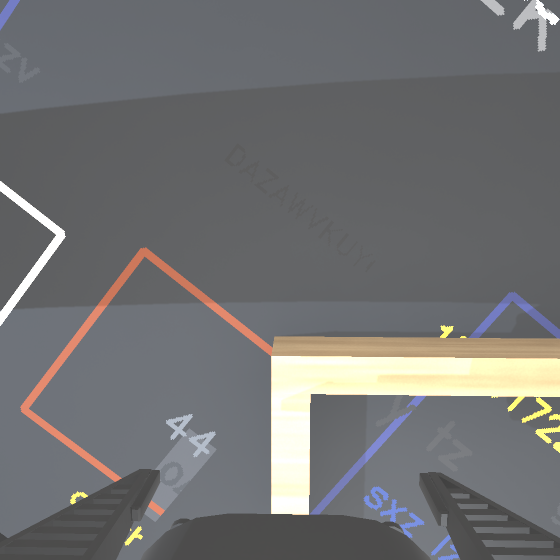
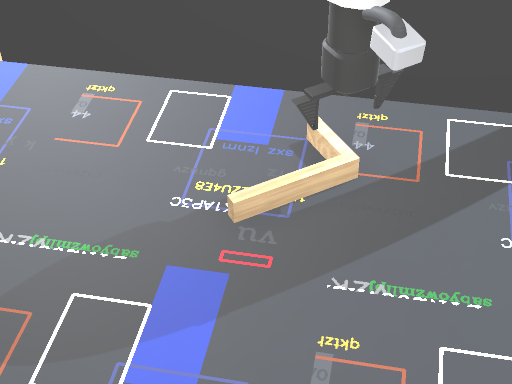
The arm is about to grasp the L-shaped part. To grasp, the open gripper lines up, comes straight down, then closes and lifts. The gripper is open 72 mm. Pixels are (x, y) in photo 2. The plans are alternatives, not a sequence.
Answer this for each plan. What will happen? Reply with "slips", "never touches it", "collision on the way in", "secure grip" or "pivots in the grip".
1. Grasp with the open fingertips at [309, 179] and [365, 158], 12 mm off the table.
collision on the way in
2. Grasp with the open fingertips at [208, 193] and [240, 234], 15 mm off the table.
never touches it
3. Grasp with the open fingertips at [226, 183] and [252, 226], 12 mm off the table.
secure grip
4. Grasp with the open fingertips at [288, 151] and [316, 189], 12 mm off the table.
secure grip
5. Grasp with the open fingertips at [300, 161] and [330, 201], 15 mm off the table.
secure grip
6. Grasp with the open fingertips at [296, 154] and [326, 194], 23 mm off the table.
secure grip
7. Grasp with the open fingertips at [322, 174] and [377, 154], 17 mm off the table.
collision on the way in
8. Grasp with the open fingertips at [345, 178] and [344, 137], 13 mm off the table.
slips
